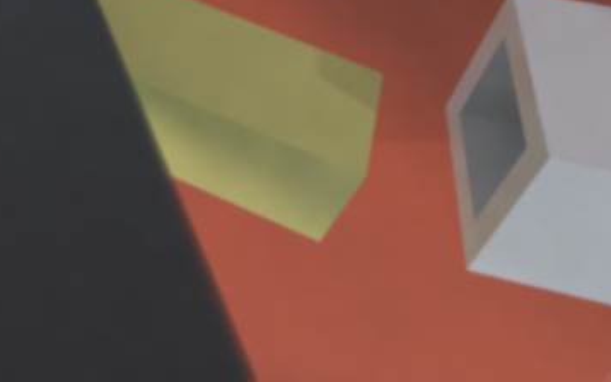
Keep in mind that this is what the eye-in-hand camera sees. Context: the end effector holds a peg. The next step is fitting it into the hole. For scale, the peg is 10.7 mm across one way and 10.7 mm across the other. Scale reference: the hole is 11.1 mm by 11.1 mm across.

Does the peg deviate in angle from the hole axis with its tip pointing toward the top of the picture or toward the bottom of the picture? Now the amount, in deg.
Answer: Down, 11°

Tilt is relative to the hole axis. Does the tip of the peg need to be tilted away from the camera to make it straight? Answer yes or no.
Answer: yes

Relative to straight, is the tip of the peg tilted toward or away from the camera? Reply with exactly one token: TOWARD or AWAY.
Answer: TOWARD

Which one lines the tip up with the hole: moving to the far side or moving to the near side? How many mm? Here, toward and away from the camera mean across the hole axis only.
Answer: Far side, 1.0 mm

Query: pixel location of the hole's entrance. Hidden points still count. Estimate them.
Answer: (489, 128)

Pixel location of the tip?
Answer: (351, 157)

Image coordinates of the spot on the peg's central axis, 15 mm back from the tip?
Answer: (180, 86)

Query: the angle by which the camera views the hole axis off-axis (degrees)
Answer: 71°

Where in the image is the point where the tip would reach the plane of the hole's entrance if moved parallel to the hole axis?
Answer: (487, 188)

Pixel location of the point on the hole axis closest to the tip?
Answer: (356, 100)
